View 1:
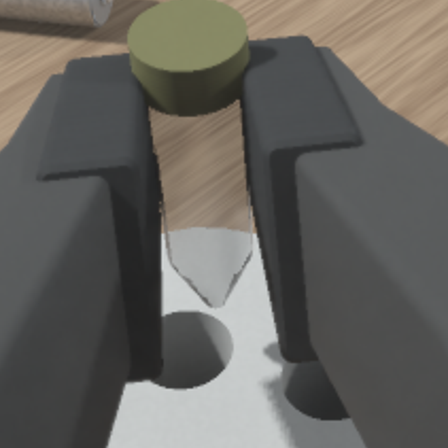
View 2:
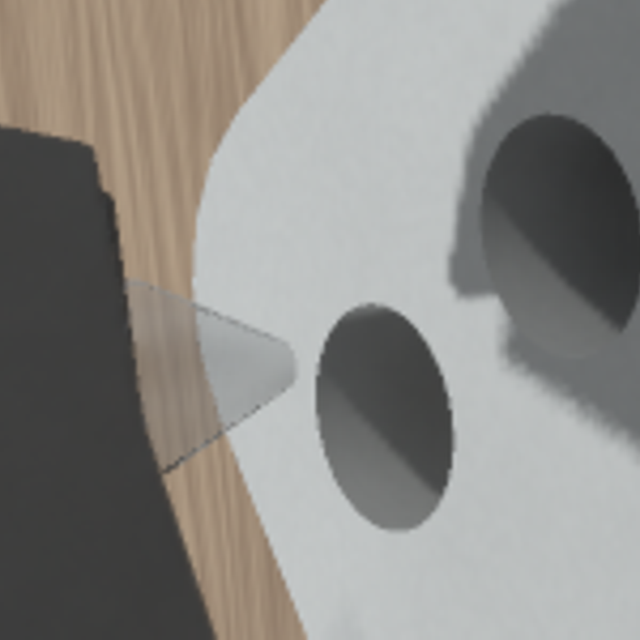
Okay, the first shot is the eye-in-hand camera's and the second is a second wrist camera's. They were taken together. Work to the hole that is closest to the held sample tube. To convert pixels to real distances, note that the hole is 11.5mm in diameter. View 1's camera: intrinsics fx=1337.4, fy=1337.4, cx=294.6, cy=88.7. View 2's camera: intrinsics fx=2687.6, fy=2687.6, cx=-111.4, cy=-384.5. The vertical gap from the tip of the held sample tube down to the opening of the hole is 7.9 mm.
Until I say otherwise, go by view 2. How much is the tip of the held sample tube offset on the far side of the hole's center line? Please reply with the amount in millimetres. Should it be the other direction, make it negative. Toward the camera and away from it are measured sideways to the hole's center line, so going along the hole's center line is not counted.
-2.9
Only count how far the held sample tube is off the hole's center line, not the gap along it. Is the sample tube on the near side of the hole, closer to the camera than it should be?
Yes
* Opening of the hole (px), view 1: [183, 348]
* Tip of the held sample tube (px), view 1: [215, 300]
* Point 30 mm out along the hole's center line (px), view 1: [159, 160]
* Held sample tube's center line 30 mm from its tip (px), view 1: [194, 98]
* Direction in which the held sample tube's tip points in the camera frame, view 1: [0.03, 0.76, 0.65]
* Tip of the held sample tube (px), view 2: [283, 364]
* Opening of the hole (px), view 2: [382, 416]
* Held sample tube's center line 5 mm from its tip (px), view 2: [201, 372]
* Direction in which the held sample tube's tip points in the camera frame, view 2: [0.89, 0.05, 0.46]
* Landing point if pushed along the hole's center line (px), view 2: [407, 351]
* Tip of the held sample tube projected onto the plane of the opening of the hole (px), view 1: [220, 345]
